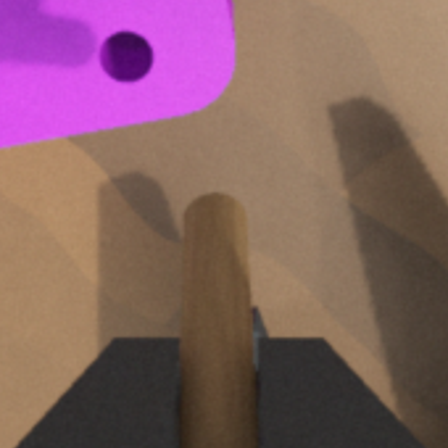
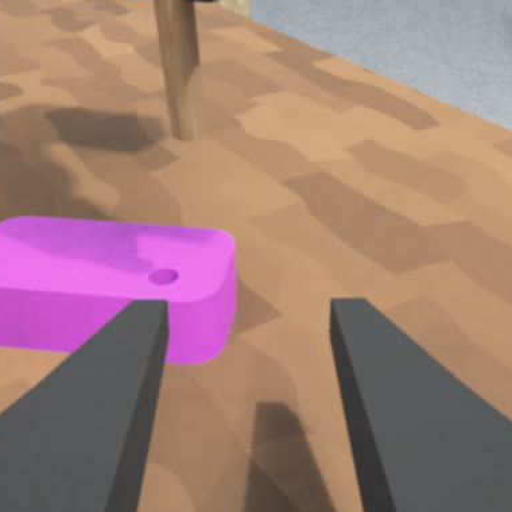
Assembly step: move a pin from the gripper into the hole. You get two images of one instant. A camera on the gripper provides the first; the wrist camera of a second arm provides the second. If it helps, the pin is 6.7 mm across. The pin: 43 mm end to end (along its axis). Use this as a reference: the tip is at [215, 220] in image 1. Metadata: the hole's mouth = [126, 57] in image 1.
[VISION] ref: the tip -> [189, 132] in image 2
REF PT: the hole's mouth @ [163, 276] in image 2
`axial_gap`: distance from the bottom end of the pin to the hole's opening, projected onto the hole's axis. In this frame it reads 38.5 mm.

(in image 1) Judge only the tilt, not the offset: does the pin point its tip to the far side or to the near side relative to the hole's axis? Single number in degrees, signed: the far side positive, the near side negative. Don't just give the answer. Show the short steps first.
Tip at [215, 220]
30 mm back along its center line: [218, 407]
If it were straight, that would be at [216, 374]
The difference has a component of 34.4 px to the far side
At about 9.87 px/mm, that's 34.4 / 9.87 = 3.5 mm
Its back end leans asin(3.5 / 30) = 7° that way, so its tip points to the near side
Answer: -7
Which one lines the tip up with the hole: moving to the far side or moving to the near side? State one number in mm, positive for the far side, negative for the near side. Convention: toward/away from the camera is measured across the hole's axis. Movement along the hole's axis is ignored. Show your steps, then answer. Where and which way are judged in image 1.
Image 1: tip at [215, 220], hole at [126, 57]
Image 2: tip at [189, 132], hole at [163, 276]
Let g be the gap along the axis, d the offset away from image 1's camera, and s the offset to the right in image 1
s ≈ 11.4 mm
In image 1 it looks 15.0 mm out along the axis: 0.33 g + 0.94 d - 0.09 s = 15.0
In image 2 it looks 26.6 mm out along the axis: 0.83 g - 0.47 d - 0.31 s = 26.6
Solving: g = 38.3 mm, d = 3.6 mm
Answer: -3.6
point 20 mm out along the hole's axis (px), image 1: [117, 115]
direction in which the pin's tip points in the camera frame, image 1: [-0.01, -0.57, 0.82]
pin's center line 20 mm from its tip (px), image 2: [177, 28]
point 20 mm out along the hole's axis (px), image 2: [155, 199]
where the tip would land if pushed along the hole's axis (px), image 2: [200, 296]
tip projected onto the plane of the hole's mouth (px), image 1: [213, 89]
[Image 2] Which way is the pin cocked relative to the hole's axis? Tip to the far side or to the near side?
far side
